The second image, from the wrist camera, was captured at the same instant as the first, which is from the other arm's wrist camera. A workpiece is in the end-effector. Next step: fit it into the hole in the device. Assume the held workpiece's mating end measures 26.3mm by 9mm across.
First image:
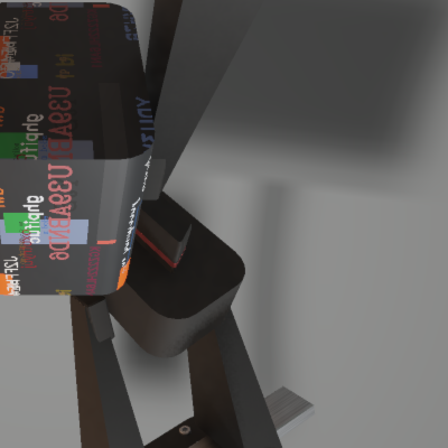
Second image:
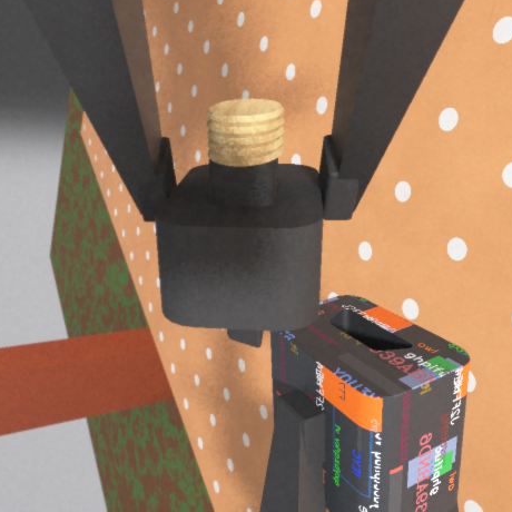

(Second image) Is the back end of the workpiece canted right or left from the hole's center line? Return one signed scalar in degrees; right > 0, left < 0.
2
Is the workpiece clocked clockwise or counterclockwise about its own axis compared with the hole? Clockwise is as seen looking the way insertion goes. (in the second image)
clockwise
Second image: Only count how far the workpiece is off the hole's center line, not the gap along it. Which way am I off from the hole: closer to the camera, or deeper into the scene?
Closer to the camera.
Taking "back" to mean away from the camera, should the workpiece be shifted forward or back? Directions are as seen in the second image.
back
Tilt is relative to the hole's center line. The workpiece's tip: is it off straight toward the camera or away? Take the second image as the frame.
Away, by 3°.
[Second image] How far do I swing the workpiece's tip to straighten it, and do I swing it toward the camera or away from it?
3°, toward the camera
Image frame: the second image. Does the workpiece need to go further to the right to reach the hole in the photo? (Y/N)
Y
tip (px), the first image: (159, 209)
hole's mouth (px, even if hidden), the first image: (42, 206)
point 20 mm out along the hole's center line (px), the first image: (43, 248)
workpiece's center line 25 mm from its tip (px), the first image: (147, 261)
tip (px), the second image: (248, 320)
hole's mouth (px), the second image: (364, 330)
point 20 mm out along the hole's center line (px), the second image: (366, 266)
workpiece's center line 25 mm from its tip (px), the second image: (247, 232)
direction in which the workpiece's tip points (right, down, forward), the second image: [0.01, 0.94, 0.35]
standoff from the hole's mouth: 10.1 mm
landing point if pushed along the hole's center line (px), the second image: (249, 354)
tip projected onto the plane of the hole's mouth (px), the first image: (165, 186)
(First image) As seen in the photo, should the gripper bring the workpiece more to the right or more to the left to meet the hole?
It should bring it more to the left.
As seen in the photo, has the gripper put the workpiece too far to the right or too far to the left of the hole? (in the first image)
It has put it too far to the right.
